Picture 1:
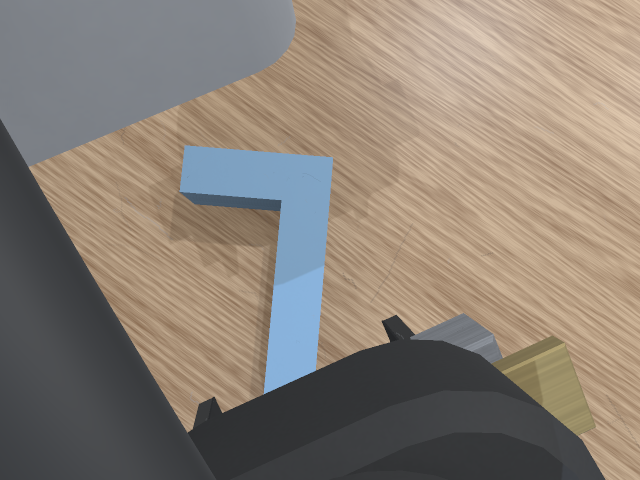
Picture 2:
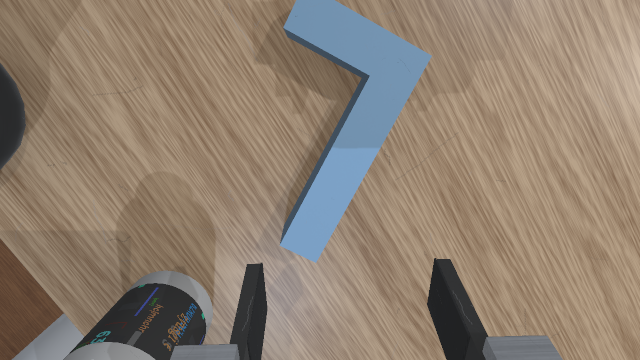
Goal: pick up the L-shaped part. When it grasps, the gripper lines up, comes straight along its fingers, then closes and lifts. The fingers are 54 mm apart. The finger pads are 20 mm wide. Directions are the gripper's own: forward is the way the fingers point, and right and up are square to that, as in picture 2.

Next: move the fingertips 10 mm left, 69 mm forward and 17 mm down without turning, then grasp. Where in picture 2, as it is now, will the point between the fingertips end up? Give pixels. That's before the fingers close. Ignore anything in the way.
[315, 213]

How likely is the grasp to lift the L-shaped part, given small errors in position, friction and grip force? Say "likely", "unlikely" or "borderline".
likely

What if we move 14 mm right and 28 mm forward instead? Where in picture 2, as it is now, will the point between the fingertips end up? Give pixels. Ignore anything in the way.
[377, 232]
